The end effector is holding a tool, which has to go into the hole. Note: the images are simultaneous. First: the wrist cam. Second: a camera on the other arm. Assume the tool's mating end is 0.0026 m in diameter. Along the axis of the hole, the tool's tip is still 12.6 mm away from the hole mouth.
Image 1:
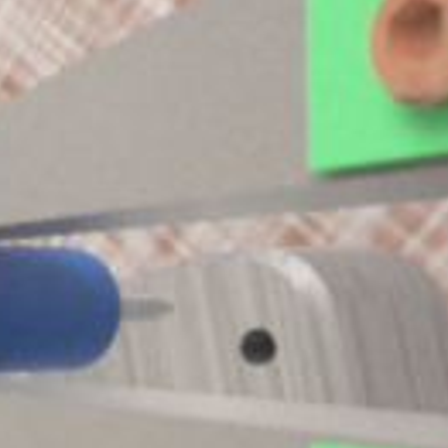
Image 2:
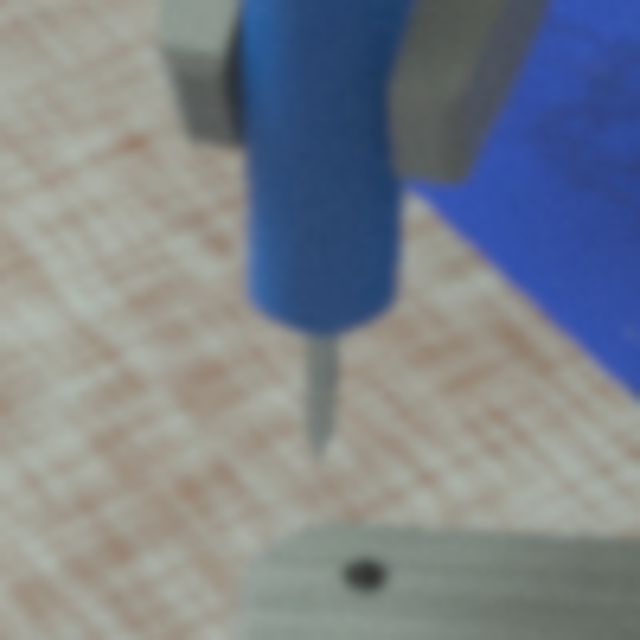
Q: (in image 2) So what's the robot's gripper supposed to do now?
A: Swing the tool's tail end 4° nearer to the camera, pivoting on its leading end. Move the tool 4.0 mm to the right and 0.6 mm nearer to the camera. Then guide it straight in.

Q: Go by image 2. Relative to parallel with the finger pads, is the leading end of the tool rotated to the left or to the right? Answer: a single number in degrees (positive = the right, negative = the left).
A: 0
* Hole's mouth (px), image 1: (258, 347)
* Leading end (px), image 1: (174, 308)
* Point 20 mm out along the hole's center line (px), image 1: (128, 351)
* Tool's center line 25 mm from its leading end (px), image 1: (9, 308)
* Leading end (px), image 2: (318, 462)
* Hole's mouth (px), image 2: (366, 575)
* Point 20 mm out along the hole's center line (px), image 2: (371, 399)
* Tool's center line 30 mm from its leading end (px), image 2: (326, 133)
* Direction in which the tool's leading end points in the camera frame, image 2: [-0.01, 0.65, 0.76]
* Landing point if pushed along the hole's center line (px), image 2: (318, 569)
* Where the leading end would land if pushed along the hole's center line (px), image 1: (253, 307)
